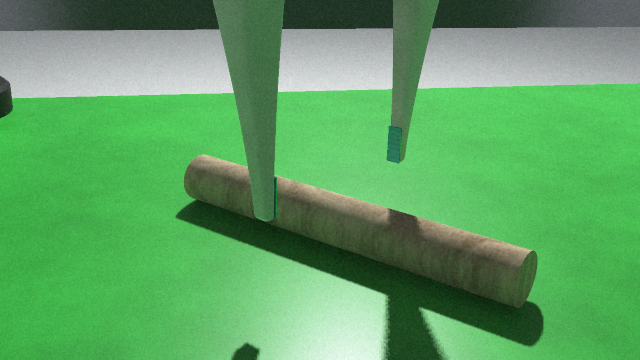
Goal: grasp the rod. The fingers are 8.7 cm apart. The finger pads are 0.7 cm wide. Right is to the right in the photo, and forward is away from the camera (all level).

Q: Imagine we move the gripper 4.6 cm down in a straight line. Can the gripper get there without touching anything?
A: No.
